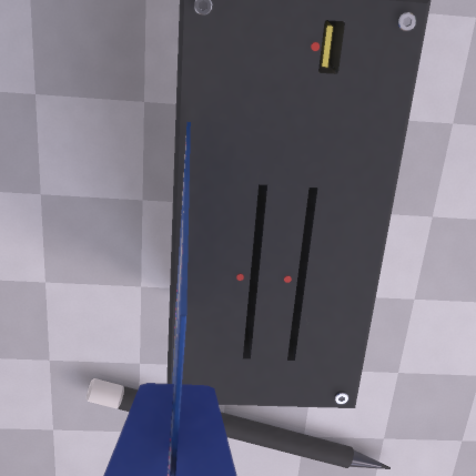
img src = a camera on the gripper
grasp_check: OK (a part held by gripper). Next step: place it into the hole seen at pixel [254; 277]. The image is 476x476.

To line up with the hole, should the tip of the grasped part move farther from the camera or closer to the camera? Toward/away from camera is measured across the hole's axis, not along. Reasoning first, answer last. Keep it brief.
Tip at [182, 220], hole at [254, 277]
Gap along the axis ≈ 2.0 mm
Pushed straight in, it lands at [182, 217]
Its miss has a component of 62.0 px closer to the camera
Scale that way ≈ 3.28 px/mm
Offset = 62.0 / 3.28 = 18.9 mm
So: Farther
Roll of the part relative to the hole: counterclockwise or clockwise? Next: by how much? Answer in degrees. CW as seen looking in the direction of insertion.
1° clockwise
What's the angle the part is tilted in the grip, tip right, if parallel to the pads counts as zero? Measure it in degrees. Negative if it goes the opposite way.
-1
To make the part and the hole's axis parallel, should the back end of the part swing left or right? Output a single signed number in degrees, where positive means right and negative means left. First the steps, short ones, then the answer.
Tip at [182, 220]
50 mm back along its center line: [178, 328]
If it were straight, that would be at [174, 323]
The difference has a component of 4.0 px right
At about 5.04 px/mm, that's 4.0 / 5.04 = 0.8 mm
Its back end leans asin(0.8 / 50) = 1° that way, so its tip points left
So: -1
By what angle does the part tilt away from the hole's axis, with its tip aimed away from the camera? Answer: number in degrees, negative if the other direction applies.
-2
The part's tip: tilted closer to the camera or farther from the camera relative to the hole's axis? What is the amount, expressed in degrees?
2° closer
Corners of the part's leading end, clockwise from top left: [186, 126], [190, 127], [179, 302], [176, 302]
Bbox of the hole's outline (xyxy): [242, 184, 267, 359]
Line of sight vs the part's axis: 26°
